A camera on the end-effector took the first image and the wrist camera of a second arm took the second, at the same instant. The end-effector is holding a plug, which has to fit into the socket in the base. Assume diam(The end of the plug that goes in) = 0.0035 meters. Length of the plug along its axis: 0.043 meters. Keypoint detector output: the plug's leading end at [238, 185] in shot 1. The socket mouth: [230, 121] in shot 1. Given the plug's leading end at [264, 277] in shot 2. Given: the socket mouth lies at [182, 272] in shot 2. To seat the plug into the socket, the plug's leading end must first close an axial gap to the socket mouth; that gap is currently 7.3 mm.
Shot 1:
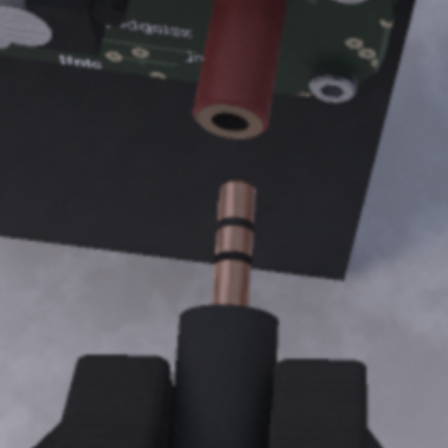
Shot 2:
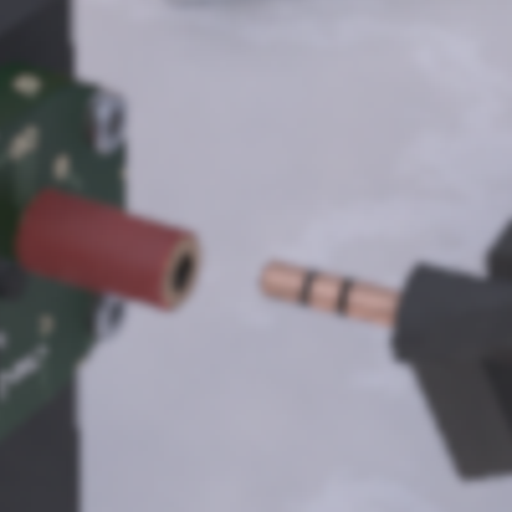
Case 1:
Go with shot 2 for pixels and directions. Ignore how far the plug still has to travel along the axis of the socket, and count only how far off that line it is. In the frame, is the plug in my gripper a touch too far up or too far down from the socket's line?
up
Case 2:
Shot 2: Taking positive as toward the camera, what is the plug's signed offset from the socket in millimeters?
-1 mm
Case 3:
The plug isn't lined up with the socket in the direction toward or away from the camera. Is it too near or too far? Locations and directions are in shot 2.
Too far
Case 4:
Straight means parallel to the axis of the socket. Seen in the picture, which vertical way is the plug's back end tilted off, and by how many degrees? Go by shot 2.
Up, 3°
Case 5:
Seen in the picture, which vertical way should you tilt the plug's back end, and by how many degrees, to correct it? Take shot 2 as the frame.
Down, 3°
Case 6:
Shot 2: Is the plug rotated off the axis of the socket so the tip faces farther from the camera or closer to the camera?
closer
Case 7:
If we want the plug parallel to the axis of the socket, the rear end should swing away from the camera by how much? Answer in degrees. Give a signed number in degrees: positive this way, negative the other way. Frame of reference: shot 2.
-4
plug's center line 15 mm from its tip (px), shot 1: [228, 330]
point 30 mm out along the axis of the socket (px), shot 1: [180, 408]
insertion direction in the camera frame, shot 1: [0.10, -0.91, 0.39]
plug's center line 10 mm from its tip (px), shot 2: [367, 302]
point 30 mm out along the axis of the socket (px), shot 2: [483, 362]
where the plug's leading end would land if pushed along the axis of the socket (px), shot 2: [193, 256]
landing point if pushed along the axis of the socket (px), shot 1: [248, 120]
